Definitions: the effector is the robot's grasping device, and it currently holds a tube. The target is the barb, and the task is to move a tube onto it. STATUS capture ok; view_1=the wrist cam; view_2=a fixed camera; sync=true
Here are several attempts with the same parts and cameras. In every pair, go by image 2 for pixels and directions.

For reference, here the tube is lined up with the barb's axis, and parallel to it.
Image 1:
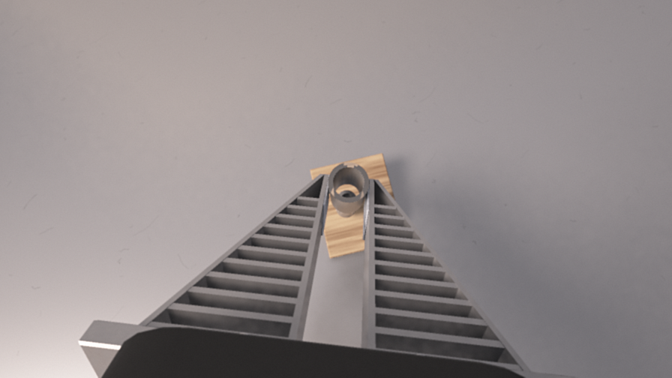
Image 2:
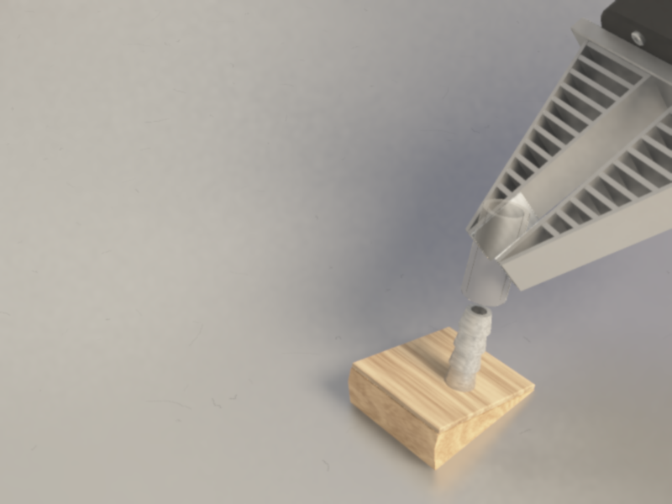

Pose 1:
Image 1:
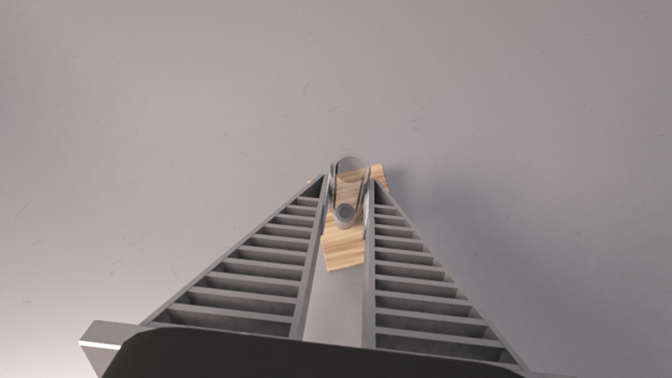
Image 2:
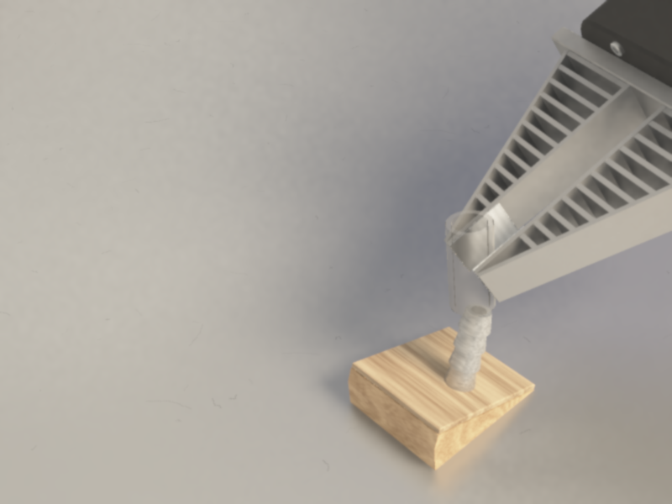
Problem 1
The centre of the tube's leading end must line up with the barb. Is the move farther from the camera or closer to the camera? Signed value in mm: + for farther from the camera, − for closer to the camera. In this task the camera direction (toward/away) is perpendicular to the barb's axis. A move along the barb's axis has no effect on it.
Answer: 2.0
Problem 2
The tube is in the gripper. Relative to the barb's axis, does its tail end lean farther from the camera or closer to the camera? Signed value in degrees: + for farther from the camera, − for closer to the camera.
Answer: -9.0
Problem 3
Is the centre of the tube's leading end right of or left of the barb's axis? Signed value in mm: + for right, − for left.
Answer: -2.5
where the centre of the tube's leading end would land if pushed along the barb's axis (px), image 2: (470, 311)

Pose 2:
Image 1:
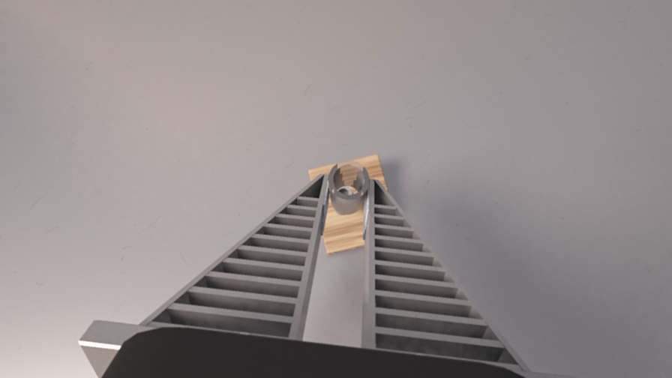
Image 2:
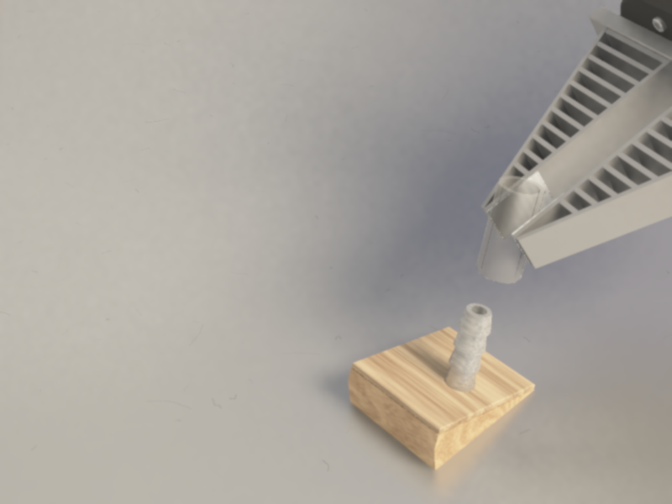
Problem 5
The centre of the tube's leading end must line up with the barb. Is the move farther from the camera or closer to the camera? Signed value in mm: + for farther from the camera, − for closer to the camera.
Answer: -4.6
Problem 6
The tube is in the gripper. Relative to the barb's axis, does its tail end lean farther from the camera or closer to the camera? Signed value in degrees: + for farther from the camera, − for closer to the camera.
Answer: 0.0
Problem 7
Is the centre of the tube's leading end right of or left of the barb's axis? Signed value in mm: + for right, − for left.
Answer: 2.6
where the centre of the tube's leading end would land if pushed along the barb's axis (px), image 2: (488, 305)

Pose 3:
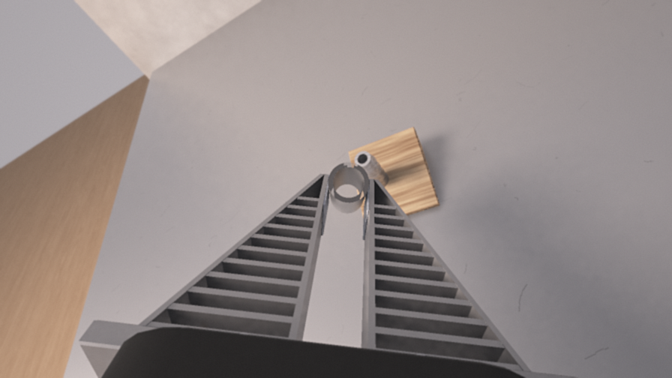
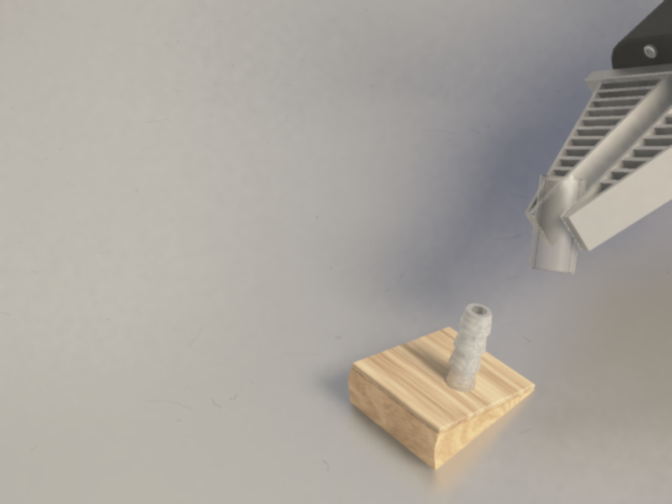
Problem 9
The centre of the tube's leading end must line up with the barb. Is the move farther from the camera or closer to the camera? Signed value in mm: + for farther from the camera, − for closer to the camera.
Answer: -15.4
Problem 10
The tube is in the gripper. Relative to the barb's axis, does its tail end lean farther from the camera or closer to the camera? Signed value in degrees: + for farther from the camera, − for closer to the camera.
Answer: 23.6
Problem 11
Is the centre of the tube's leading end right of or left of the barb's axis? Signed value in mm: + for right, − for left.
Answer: 18.3
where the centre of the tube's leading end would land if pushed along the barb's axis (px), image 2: (540, 304)

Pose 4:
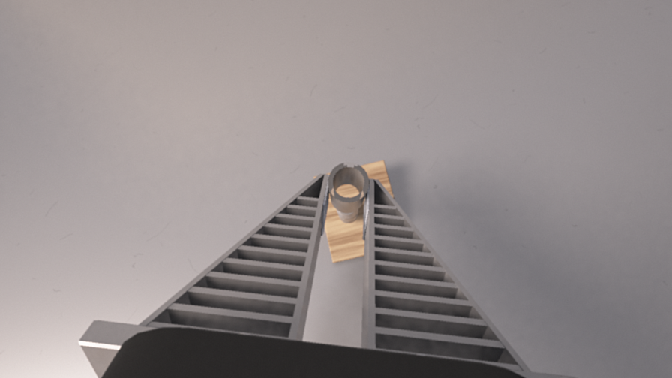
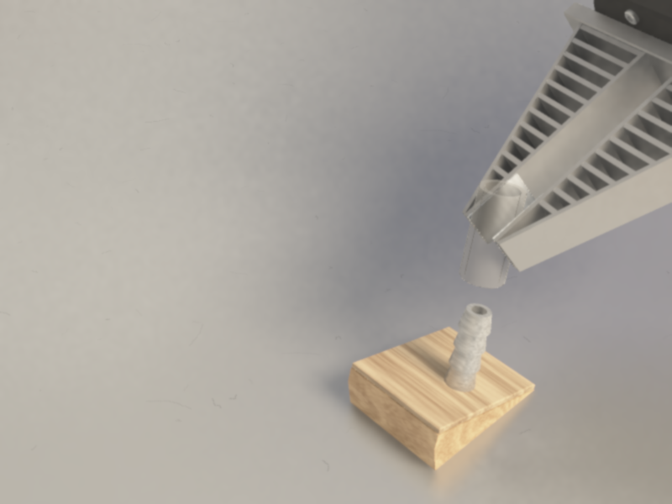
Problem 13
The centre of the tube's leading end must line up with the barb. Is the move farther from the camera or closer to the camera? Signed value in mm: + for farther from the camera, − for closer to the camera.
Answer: 1.4
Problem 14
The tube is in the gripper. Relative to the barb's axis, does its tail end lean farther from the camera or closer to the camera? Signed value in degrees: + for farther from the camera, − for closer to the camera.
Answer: 1.8
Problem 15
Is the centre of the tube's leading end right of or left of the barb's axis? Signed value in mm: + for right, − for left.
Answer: -1.8
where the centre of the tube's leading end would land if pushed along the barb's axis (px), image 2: (472, 310)
